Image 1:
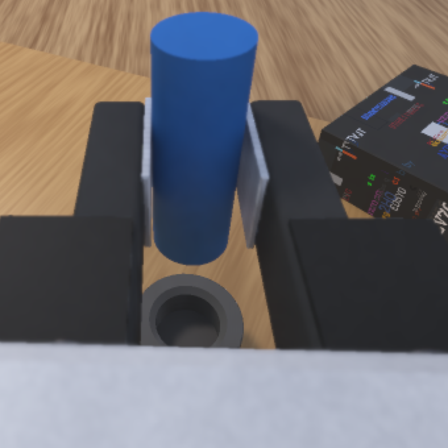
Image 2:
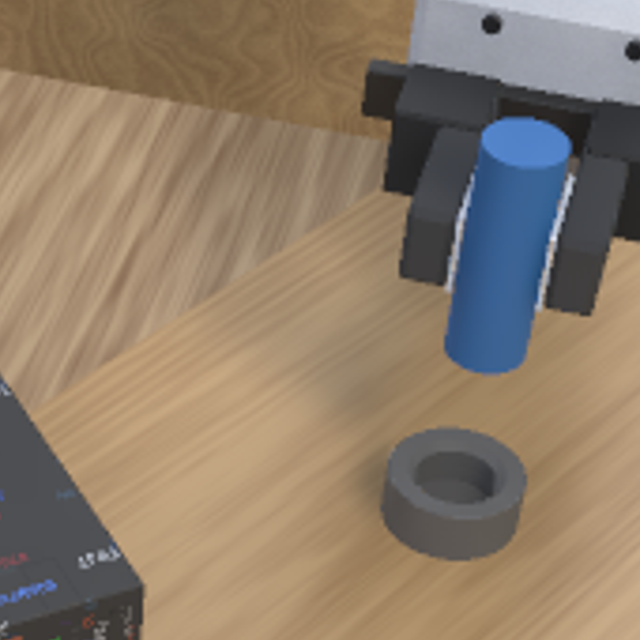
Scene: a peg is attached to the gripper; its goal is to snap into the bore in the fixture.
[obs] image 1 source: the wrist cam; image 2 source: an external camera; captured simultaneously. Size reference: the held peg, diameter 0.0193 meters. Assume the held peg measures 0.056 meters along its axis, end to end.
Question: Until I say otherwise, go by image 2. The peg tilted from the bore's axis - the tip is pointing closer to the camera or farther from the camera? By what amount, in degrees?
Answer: 0°
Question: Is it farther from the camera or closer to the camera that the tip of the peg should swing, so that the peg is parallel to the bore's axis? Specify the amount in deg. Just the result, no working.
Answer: 0°
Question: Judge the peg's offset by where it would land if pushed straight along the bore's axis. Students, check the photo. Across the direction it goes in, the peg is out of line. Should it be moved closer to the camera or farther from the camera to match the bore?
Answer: Farther
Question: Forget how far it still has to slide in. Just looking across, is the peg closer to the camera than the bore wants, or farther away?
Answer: closer
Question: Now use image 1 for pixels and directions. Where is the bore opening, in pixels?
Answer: (187, 319)
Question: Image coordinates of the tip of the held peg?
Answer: (190, 235)
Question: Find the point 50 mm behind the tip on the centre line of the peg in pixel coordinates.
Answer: (201, 63)
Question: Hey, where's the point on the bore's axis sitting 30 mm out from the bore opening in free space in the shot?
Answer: (192, 260)
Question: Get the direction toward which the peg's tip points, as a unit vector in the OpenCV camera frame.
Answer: [0.04, 0.76, 0.65]
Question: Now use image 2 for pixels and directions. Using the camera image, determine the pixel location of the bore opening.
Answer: (457, 471)
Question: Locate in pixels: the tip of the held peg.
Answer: (485, 348)
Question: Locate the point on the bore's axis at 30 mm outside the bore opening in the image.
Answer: (476, 375)
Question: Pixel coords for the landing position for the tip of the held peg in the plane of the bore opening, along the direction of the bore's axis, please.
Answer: (459, 474)
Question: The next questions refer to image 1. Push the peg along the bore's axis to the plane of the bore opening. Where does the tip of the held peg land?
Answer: (185, 315)
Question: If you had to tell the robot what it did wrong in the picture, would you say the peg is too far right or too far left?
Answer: I'd say it's too far left.
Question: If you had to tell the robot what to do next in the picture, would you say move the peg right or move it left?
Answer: I'd say move it right.
